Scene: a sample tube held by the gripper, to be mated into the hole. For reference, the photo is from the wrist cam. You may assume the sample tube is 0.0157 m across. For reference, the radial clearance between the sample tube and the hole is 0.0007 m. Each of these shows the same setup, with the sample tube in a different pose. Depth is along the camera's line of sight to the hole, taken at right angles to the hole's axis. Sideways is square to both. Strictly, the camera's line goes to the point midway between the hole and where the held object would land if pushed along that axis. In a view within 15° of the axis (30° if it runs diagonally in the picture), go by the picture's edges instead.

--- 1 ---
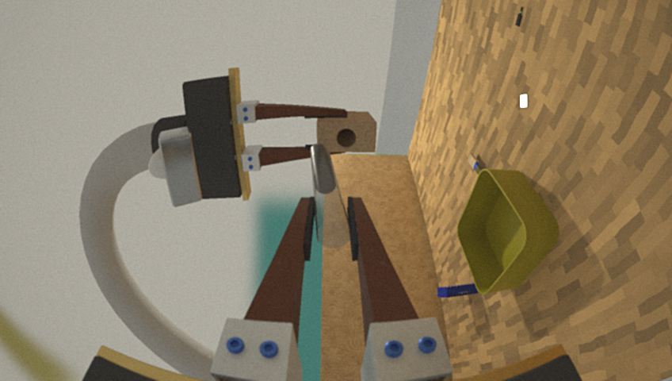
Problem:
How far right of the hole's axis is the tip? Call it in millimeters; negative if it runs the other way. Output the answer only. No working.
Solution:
-23.1
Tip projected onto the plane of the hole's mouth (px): (320,146)
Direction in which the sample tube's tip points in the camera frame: [-0.11, -0.45, 0.89]

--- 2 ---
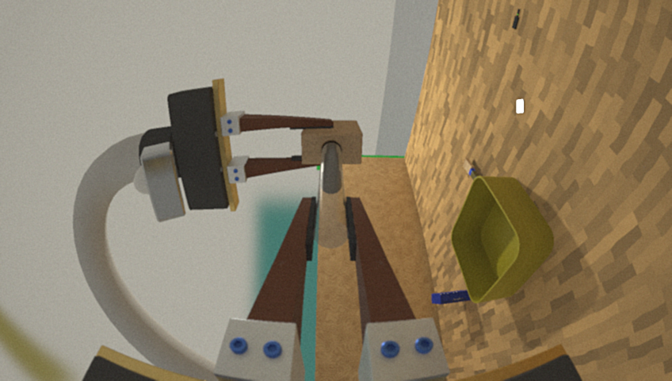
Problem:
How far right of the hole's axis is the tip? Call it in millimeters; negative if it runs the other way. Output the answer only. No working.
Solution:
0.0
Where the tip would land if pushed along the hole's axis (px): (331,149)
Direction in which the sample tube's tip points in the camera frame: [-0.01, -0.44, 0.90]

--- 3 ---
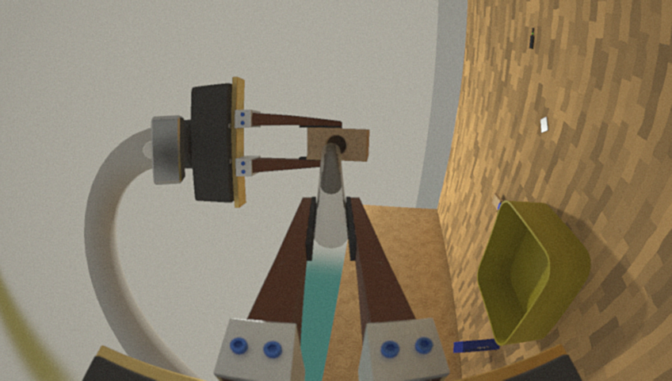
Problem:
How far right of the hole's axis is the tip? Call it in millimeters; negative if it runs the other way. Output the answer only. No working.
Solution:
-3.9
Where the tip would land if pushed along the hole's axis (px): (331,151)
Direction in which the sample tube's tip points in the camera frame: [-0.01, -0.44, 0.90]

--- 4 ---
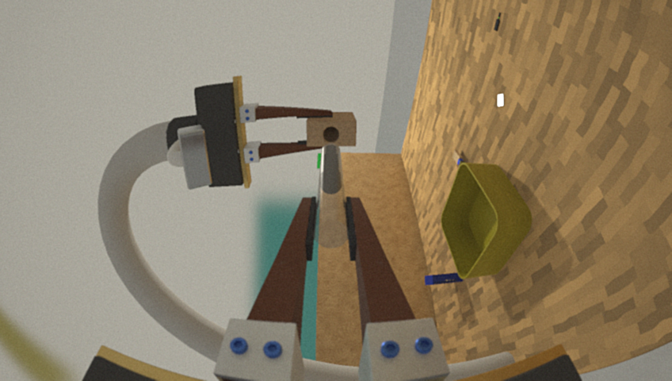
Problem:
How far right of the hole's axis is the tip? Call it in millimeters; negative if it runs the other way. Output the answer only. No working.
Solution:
0.0
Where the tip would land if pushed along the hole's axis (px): (331,134)
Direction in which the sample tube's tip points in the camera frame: [-0.01, -0.44, 0.90]

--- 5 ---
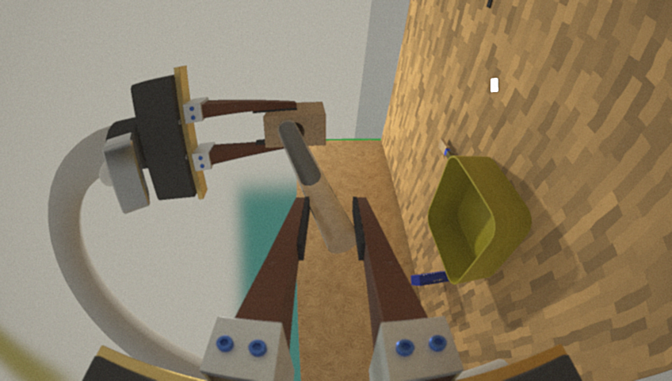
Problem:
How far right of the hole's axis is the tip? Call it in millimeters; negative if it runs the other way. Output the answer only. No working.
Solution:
-7.0
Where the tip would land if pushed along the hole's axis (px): (287,124)
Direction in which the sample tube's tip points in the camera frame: [-0.37, -0.63, 0.69]

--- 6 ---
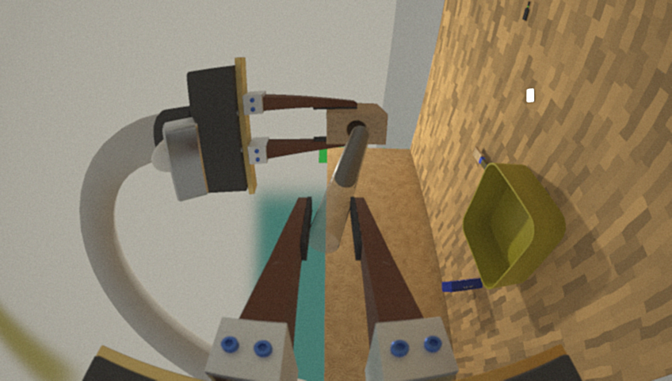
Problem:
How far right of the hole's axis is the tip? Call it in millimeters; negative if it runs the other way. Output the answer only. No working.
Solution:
2.0
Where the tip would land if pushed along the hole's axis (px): (359,130)
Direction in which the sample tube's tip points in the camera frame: [0.23, -0.59, 0.78]

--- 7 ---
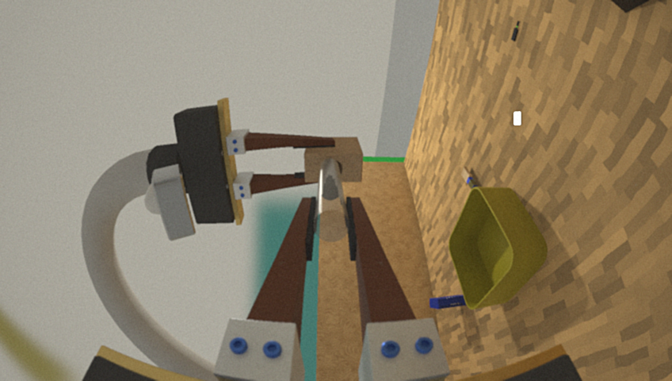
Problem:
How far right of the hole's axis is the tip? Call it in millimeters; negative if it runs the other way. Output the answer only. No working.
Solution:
-3.3
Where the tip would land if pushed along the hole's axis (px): (329,163)
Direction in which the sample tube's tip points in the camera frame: [-0.03, -0.30, 0.95]
